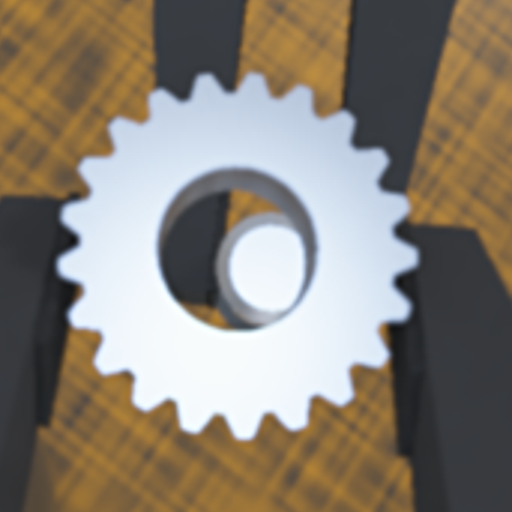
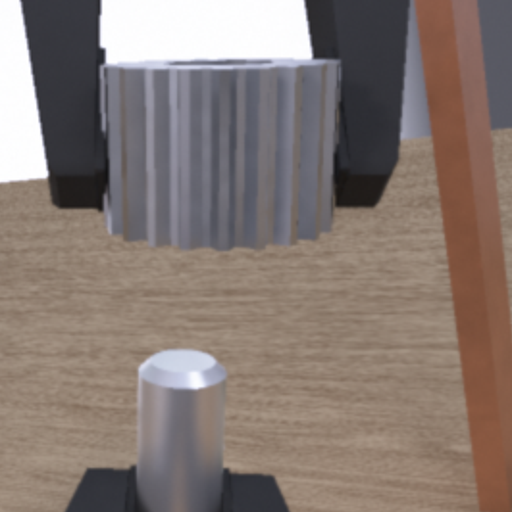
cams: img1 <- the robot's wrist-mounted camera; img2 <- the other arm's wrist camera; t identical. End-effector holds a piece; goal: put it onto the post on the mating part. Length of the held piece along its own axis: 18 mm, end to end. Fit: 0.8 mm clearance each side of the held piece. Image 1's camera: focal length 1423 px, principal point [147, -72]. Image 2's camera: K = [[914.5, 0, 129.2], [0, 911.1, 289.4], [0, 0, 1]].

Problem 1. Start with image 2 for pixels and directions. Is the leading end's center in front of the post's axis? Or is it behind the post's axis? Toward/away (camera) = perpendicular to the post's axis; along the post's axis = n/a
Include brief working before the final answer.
Leading end at [217, 223], post at [182, 360]
Gap along the axis ≈ 17.1 mm
Pushed straight on, it lands at [212, 359]
Its miss has a component of 2.3 px away from the viewer
Scale that way ≈ 2.85 px/mm
Offset = 2.3 / 2.85 = 0.8 mm
Final answer: behind
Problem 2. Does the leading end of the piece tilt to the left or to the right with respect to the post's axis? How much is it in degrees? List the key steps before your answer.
Leading end at [217, 223]
10 mm back along its center line: [218, 138]
If it were straight, that would be at [221, 138]
The difference has a component of 2.5 px to the left
At about 8.77 px/mm, that's 2.5 / 8.77 = 0.3 mm
Its rear end leans asin(0.3 / 10) = 2° that way, so its leading end points to the right
Final answer: right, 2°
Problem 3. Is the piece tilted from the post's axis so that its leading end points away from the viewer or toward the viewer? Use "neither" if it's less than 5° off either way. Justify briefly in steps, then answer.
Leading end at [217, 223]
10 mm back along its center line: [218, 138]
If it were straight, that would be at [221, 138]
The difference has a component of 0.1 px toward the viewer
At about 1.03 px/mm, that's 0.1 / 1.03 = 0.1 mm
Its rear end leans asin(0.1 / 10) = 1° that way, so its leading end points away from the viewer
Final answer: neither
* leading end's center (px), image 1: [232, 261]
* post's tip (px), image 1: [271, 267]
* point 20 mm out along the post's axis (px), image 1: [275, 257]
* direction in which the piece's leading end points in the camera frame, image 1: [0.04, 0.28, 0.96]
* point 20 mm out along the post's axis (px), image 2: [187, 199]
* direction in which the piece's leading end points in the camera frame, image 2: [0.02, 0.96, 0.29]
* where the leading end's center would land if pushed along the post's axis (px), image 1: [233, 269]
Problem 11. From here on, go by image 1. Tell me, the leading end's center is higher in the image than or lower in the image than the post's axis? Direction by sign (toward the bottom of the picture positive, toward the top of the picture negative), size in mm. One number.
0.2
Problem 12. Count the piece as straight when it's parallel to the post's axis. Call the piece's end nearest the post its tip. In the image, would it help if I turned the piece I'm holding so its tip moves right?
Yes
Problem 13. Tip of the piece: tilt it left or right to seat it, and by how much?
Right by 2°
